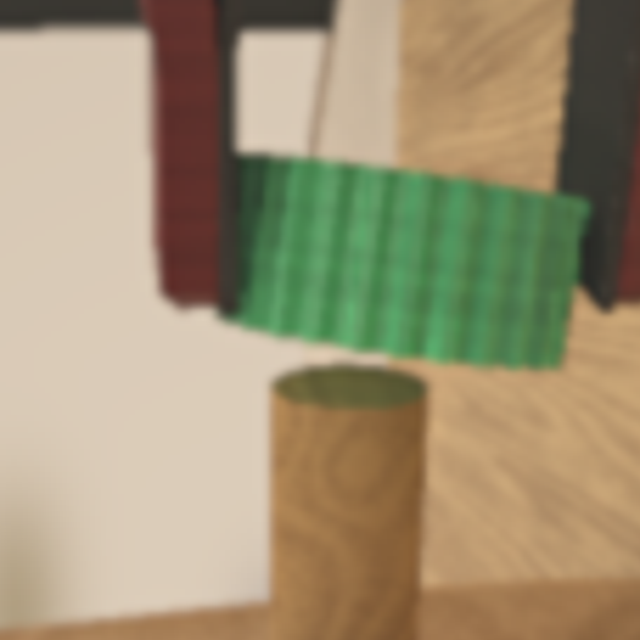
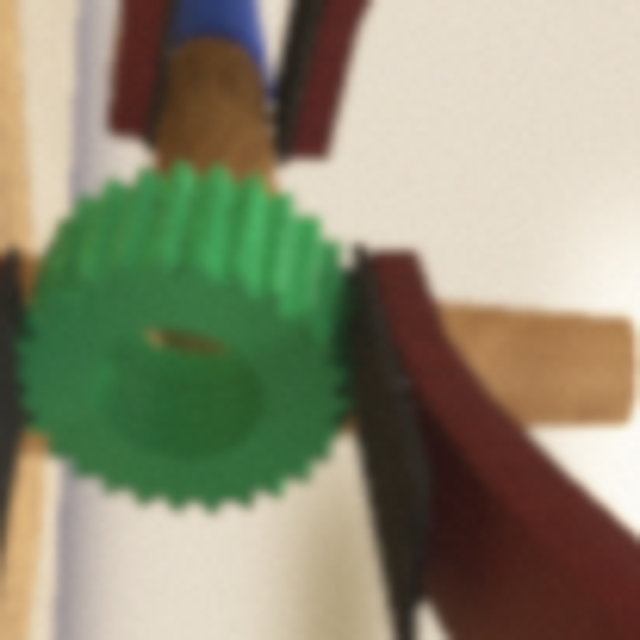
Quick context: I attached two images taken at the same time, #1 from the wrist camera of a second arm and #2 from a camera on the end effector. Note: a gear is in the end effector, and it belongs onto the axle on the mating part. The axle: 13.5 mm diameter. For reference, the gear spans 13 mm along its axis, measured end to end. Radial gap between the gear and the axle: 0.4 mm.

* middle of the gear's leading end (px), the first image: (388, 337)
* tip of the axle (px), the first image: (350, 385)
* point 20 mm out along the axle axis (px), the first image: (355, 152)
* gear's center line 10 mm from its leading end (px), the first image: (406, 215)
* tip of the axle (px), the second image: (221, 309)
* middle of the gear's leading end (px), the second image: (198, 294)
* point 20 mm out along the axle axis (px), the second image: (227, 434)
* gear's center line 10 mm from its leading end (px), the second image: (183, 368)
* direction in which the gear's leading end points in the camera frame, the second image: [0.15, -0.65, 0.75]
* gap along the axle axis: 5.6 mm
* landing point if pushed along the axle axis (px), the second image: (197, 263)
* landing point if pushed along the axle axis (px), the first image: (386, 403)
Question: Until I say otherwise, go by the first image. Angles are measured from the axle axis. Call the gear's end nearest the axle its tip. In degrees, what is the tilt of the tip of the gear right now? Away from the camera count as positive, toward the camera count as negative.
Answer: -9.7°
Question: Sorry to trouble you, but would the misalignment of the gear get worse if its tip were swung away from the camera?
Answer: No
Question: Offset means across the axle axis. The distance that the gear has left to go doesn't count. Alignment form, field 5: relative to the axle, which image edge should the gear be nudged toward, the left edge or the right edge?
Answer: Left edge
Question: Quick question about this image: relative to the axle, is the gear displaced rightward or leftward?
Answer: It's displaced rightward.
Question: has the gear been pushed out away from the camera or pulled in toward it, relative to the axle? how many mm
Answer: pulled in toward the camera, 4.5 mm
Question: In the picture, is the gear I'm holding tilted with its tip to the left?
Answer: Yes
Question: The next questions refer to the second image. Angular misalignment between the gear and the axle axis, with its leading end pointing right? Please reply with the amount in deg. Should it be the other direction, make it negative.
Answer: +8.2
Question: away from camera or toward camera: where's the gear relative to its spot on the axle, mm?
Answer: toward camera, 5.1 mm
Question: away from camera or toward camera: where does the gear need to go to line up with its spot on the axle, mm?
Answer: away from camera, 5.1 mm
